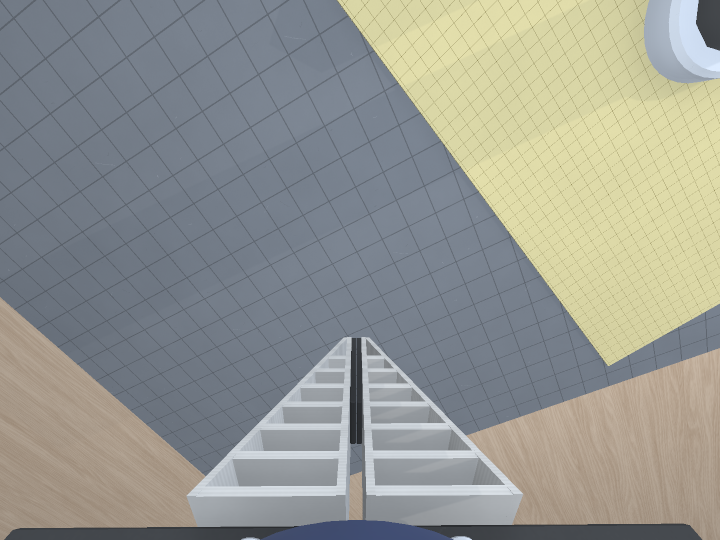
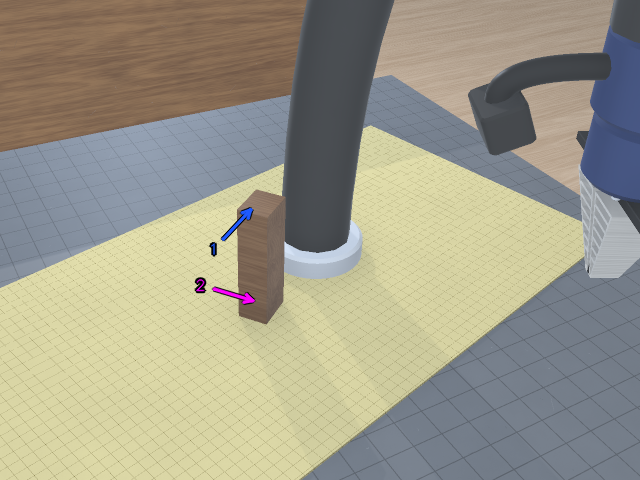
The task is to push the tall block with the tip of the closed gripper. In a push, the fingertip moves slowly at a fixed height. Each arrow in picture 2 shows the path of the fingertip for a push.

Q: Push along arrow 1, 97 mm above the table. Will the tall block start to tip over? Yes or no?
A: Yes
